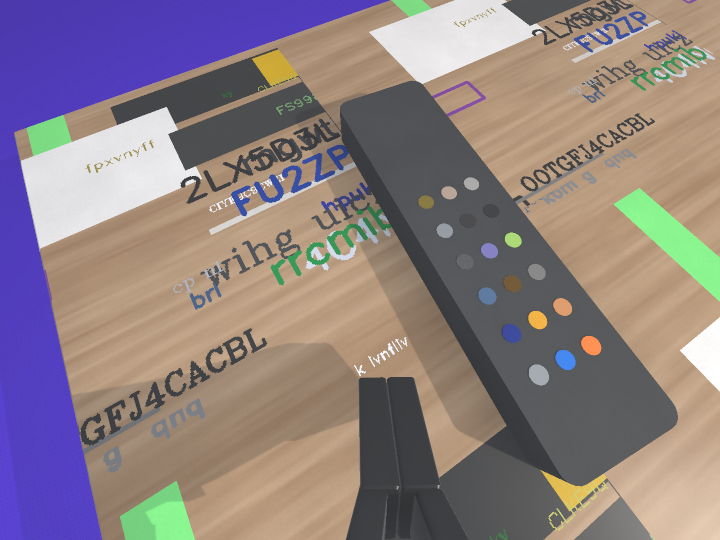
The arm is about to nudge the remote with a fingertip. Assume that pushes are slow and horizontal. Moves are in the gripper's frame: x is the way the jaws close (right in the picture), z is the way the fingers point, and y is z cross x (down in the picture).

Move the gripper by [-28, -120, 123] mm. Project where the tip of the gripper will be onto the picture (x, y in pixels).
[322, 76]

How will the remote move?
It slides along with almost no turn.

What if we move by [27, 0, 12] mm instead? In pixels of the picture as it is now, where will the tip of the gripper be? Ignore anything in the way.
[449, 374]

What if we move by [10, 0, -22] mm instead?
[426, 461]

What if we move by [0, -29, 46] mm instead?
[377, 273]
